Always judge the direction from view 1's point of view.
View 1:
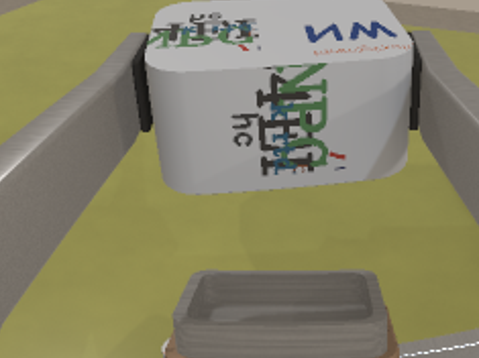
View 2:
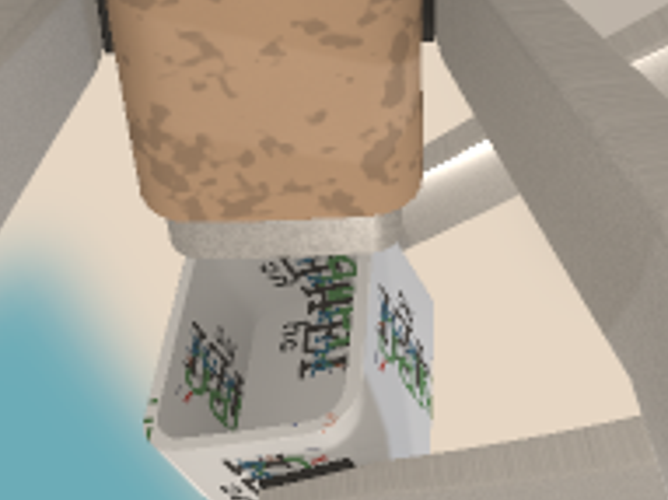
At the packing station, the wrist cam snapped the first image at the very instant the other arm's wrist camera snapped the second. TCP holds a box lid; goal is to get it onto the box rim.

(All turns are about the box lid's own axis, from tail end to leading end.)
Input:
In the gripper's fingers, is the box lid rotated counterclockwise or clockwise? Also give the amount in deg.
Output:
Counterclockwise, 8°
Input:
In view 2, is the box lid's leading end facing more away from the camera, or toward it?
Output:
Toward
